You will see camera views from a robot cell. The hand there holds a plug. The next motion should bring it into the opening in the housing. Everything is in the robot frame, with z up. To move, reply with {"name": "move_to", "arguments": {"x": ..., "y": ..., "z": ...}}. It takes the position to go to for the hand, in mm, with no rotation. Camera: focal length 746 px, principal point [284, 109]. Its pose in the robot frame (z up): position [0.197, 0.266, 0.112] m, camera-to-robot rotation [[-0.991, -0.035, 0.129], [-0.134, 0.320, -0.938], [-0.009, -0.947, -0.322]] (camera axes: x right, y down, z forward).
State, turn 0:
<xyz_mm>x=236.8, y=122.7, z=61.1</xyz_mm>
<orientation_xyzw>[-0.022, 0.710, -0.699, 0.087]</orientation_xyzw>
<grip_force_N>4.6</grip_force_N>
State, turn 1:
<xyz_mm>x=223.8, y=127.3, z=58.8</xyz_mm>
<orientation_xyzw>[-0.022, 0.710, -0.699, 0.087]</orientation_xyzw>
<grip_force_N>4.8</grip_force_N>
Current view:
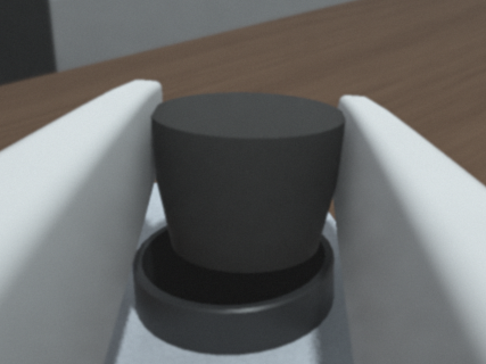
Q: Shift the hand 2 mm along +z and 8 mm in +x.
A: {"name": "move_to", "arguments": {"x": 231.8, "y": 127.3, "z": 60.8}}

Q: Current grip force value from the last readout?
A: 4.8 N

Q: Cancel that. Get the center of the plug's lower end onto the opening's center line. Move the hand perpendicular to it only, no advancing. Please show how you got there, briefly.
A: Now at x=223.8, y=127.3, z=58.8
Move by x=1.9, y=2.2, z=0.0
x: 223.8 + 1.9 = 225.7
y: 127.3 + 2.2 = 129.5
z: 58.8 + 0.0 = 58.8
Answer: {"name": "move_to", "arguments": {"x": 225.7, "y": 129.5, "z": 58.8}}
